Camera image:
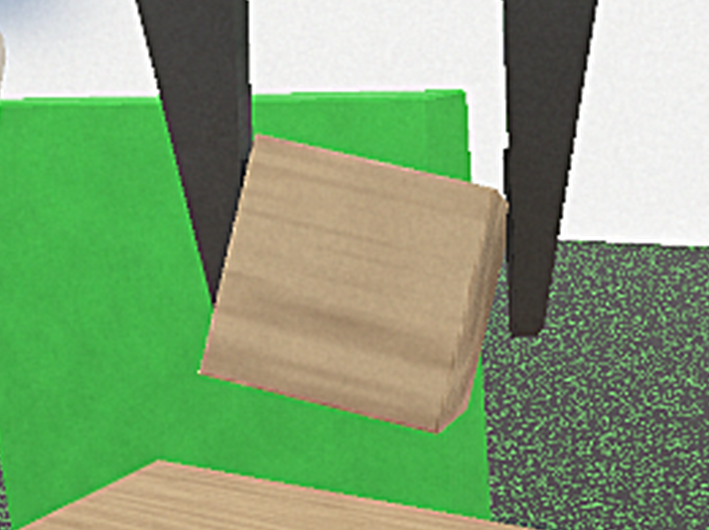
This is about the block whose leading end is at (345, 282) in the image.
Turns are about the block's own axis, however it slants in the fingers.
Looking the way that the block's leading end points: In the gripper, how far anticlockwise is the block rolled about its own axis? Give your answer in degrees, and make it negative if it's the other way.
+15.8
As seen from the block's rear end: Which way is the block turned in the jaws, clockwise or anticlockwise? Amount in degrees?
anticlockwise, 15.8 deg
